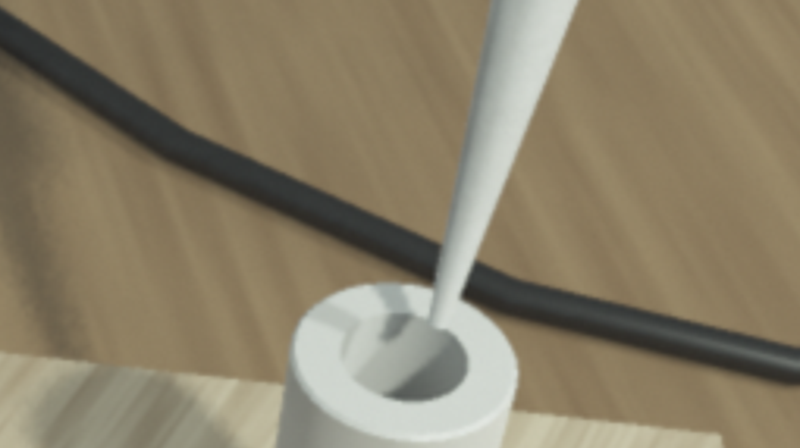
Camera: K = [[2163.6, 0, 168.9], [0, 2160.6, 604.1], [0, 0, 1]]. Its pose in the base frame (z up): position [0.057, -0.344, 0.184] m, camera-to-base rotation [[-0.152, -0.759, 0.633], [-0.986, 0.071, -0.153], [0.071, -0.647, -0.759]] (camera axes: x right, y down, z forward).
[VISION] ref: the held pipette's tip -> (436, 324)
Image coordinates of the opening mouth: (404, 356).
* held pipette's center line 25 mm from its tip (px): (519, 47)
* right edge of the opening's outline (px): (468, 369)
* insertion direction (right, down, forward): [-0.07, 0.65, 0.76]
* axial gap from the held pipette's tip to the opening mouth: 3.1 mm
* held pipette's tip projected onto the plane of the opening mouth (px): (430, 350)
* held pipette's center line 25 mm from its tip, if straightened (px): (488, 89)
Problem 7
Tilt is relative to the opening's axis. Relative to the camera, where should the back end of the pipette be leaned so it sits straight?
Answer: Toward the camera
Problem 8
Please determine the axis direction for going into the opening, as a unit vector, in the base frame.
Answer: [0.00, 0.00, -1.00]
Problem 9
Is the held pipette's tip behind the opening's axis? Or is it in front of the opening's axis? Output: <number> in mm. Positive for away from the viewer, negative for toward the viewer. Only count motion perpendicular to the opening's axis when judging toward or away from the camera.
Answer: 1.5
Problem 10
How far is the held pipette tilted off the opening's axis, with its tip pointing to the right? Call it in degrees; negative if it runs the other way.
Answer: -4
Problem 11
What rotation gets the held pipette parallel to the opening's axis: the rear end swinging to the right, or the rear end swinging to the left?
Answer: left
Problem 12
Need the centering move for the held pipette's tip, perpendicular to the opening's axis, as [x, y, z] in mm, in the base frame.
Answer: [-0.6, 2.6, 0.0]
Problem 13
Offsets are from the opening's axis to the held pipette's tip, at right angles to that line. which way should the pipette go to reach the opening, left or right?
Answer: left
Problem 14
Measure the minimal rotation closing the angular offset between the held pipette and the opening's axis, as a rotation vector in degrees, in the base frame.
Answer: [-12, -18, 0]
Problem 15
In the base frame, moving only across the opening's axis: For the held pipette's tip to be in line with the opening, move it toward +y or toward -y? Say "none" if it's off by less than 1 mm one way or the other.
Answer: +y
